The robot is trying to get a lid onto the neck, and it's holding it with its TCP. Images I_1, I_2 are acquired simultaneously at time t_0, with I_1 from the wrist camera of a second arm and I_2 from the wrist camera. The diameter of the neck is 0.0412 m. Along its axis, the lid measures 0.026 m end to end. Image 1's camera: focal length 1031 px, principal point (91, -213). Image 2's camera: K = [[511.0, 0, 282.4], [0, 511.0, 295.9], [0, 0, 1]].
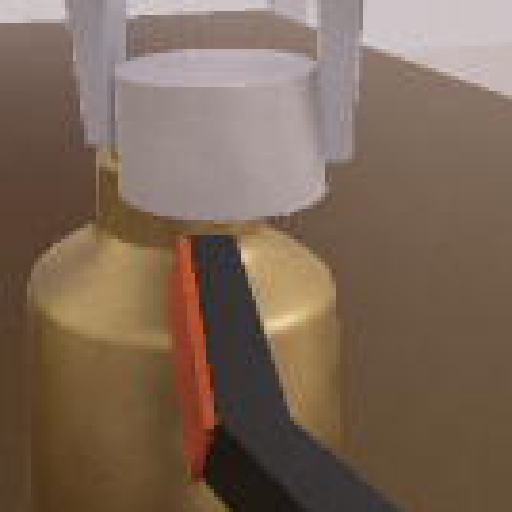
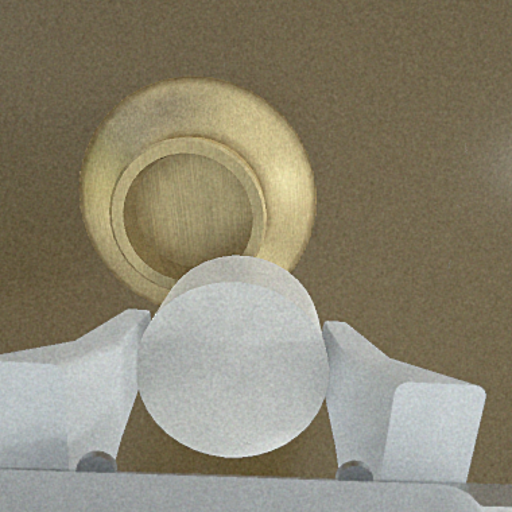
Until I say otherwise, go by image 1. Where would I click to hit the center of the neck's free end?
(177, 151)
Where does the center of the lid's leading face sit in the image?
(221, 187)
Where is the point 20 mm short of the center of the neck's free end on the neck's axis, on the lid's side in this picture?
(176, 71)
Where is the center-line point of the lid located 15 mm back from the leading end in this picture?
(217, 117)
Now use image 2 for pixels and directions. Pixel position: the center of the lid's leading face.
(239, 333)
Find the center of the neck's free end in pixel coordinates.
(188, 219)
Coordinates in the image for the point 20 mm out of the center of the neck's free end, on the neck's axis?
(178, 234)
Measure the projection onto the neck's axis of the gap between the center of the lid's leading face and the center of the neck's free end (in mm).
2
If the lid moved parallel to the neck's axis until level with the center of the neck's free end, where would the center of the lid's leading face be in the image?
(239, 330)
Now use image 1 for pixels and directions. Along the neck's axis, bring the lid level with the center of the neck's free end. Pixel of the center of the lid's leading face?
(221, 195)
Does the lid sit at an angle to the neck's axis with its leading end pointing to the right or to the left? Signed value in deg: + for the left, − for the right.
-2
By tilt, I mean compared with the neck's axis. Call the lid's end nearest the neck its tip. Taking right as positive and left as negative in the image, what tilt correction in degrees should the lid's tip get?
-2°
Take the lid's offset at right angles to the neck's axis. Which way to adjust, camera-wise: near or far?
Far.
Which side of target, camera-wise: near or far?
Near.
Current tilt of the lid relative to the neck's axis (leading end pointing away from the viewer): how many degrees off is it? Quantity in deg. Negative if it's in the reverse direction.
-1
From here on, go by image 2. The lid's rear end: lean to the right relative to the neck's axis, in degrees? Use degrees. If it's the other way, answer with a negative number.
-2
